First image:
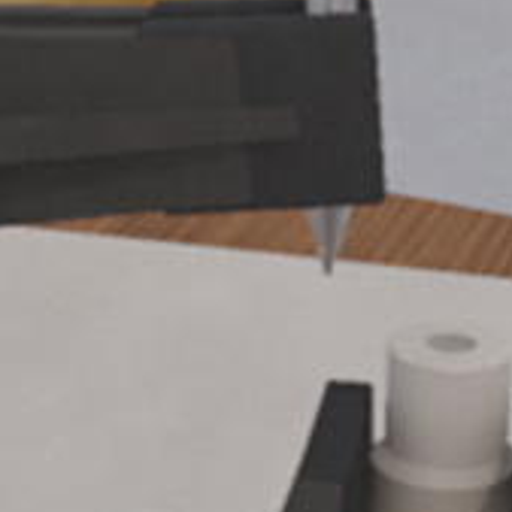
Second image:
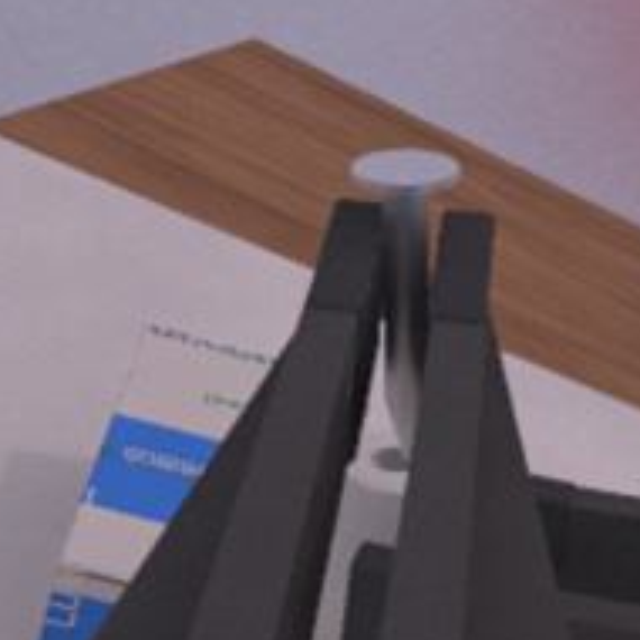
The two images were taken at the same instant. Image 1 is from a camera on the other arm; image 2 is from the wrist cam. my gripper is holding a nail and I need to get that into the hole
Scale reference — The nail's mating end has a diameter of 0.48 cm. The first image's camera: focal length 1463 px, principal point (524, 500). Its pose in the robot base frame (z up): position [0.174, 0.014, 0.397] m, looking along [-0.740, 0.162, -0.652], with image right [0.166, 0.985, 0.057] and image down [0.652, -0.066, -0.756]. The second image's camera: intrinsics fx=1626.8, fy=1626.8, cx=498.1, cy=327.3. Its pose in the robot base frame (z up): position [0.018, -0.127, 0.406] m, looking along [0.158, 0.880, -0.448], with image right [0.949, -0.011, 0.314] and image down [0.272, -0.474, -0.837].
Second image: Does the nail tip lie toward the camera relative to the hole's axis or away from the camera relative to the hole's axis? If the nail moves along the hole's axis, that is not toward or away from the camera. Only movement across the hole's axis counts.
toward
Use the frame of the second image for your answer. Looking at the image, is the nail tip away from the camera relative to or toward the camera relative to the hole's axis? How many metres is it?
0.0136 m toward
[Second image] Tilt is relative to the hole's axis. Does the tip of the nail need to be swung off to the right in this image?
No.
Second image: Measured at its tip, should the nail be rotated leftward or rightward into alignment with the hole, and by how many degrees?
Leftward, 4°
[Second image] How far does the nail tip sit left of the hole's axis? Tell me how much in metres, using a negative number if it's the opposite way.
-0.0013
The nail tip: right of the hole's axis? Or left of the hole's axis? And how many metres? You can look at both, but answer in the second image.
0.0013 m right
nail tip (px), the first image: (327, 274)
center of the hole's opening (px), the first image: (450, 342)
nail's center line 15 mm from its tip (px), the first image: (329, 130)
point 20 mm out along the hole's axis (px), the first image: (458, 163)
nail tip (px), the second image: (407, 457)
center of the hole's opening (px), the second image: (395, 459)
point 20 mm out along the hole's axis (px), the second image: (407, 304)
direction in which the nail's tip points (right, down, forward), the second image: [-0.02, 0.91, 0.42]
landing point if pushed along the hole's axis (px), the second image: (402, 523)
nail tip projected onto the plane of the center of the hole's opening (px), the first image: (327, 347)
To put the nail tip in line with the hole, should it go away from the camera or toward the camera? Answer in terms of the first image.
away
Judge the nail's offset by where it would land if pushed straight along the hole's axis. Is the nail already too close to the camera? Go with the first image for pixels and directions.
Yes
